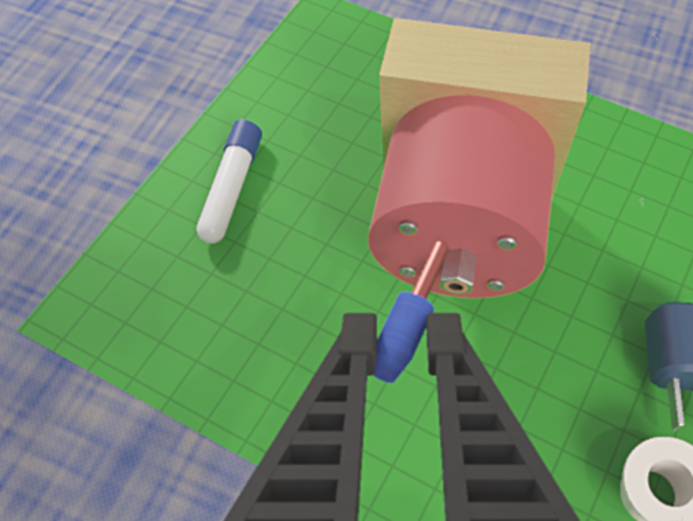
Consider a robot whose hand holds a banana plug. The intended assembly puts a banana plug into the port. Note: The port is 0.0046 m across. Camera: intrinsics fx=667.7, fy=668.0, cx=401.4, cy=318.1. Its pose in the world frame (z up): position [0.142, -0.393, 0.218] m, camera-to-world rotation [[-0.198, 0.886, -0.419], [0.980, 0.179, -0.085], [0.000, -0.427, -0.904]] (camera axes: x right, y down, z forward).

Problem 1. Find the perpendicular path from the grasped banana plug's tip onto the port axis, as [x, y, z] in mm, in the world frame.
[-0.1, 4.9, -28.5]

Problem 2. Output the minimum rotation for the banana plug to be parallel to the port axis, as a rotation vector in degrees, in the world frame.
[0, 0, 13]

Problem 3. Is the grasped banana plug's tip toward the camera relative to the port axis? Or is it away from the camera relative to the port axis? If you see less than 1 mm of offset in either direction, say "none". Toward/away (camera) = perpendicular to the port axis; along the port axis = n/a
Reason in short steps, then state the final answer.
Tip at (442,244), port at (456,286)
Gap along the axis ≈ 4.0 mm
Pushed straight in, it lands at (445,231)
Its miss has a component of 52.3 px toward the camera
Scale that way ≈ 1.84 px/mm
Offset = 52.3 / 1.84 = 28.4 mm
=> Toward

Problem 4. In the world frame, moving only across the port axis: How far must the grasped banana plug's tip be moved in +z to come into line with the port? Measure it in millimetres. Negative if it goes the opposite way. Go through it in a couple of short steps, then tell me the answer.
Move right ≈ 5.5 mm, along [-0.02, 1.00, -0.02]
Move away from the camera ≈ 28.4 mm, along [0.00, -0.02, -1.00]
z: 5.5 × -0.02 + 28.4 × -1.0 = -28.5 mm
=> -28.5

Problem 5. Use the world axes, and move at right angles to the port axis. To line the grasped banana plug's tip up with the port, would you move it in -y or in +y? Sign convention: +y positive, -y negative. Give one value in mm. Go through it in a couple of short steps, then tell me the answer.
Move right ≈ 5.5 mm, along [-0.02, 1.00, -0.02]
Move away from the camera ≈ 28.4 mm, along [0.00, -0.02, -1.00]
y: 5.5 × 1.0 + 28.4 × -0.02 = 4.9 mm
=> +4.9

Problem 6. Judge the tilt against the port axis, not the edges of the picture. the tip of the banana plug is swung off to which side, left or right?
right

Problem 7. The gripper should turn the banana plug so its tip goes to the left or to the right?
So the tip goes to the left.

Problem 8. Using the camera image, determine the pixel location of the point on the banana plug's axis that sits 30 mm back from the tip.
(396,344)

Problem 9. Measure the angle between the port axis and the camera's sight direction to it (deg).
62°

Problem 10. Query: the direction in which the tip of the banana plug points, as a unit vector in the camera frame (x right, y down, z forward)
[0.39, -0.83, 0.39]

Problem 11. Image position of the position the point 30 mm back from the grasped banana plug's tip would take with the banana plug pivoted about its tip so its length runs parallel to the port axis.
(423,352)

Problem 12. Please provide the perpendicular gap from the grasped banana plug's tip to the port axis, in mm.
28.9 mm
